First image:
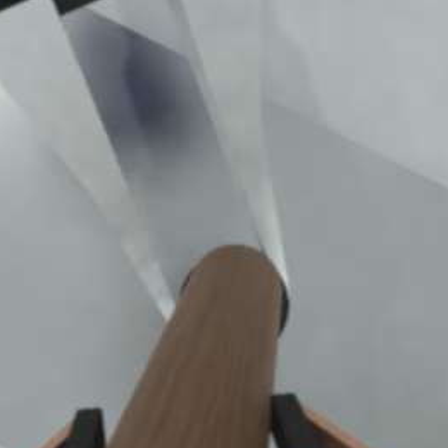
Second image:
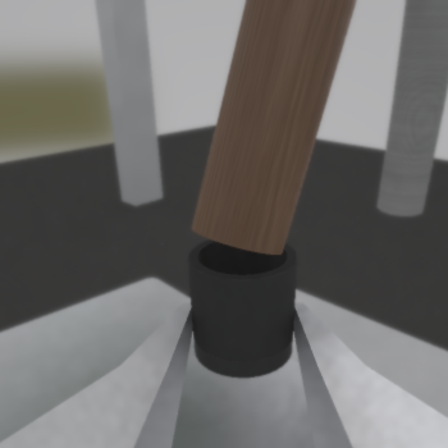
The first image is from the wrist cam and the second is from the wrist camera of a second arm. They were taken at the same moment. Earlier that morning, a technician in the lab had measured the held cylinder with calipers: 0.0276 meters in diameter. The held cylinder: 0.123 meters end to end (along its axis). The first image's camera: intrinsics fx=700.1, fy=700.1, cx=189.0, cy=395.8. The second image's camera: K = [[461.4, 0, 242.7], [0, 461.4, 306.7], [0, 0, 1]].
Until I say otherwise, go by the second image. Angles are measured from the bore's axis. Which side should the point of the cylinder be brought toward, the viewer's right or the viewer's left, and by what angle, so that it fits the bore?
The viewer's right, 16°

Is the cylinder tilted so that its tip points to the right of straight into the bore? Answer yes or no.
no

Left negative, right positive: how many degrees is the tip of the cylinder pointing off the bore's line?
-16°

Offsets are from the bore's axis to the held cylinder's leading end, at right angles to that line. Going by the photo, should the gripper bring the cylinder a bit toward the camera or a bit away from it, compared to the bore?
A bit away from the camera, 4 mm.

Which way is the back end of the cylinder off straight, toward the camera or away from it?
Away from the camera, by 14°.

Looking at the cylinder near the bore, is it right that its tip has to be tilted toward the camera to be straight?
No

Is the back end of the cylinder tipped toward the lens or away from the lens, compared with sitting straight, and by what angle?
Away from the lens, 14°

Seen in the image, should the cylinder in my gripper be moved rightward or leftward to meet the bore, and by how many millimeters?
Rightward, 2 mm

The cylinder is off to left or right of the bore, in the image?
Left
